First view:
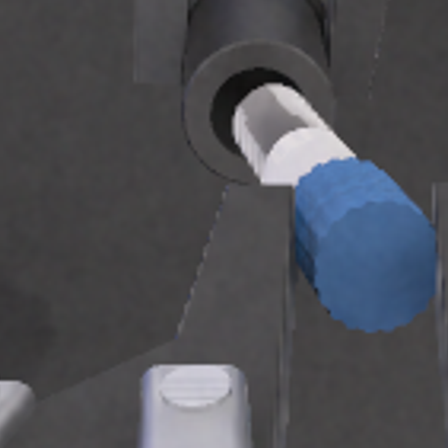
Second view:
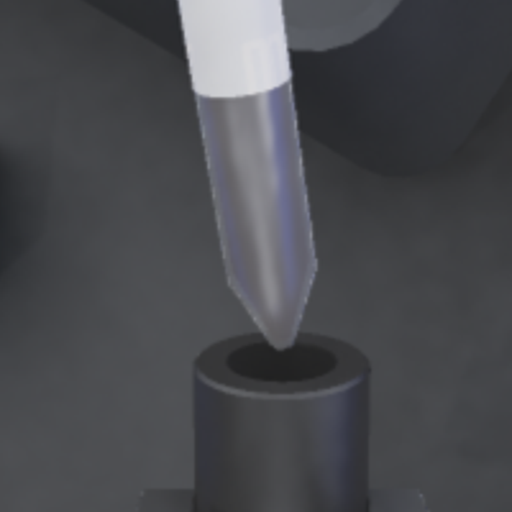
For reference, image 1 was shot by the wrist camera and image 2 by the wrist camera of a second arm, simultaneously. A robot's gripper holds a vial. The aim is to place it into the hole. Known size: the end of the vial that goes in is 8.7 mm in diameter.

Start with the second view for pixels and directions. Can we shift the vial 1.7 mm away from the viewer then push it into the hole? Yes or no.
No. Tilt the vial's back end 8° to the right and 8° away from the viewer, pivoting on its leading end. Then make that move, and push it straight in.
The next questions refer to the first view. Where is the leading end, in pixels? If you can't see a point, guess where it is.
(259, 107)
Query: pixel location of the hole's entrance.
(258, 114)
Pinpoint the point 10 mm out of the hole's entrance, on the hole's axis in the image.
(261, 147)
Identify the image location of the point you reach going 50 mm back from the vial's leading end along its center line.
(363, 245)
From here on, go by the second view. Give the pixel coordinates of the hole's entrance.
(281, 360)
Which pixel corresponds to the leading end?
(282, 343)
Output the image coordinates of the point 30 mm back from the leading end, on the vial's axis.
(237, 50)
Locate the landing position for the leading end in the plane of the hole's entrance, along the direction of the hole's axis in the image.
(282, 367)
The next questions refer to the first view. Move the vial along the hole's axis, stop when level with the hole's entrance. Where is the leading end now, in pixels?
(259, 99)
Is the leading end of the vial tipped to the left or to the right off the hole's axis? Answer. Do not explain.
left
